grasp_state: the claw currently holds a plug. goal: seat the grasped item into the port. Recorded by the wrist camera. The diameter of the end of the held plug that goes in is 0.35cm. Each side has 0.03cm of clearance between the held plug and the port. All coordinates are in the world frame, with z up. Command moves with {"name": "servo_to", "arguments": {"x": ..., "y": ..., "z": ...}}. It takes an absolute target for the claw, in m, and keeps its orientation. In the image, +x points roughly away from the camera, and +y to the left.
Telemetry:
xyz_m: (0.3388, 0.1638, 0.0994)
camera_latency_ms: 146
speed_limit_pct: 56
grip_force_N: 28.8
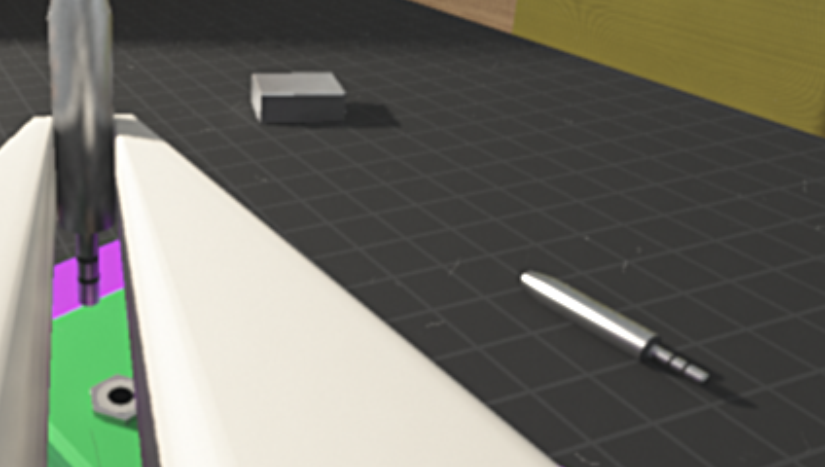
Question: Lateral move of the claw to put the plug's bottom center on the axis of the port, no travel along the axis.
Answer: {"name": "servo_to", "arguments": {"x": 0.3342, "y": 0.1597, "z": 0.0994}}
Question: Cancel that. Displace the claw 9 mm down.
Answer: {"name": "servo_to", "arguments": {"x": 0.3388, "y": 0.1638, "z": 0.0904}}
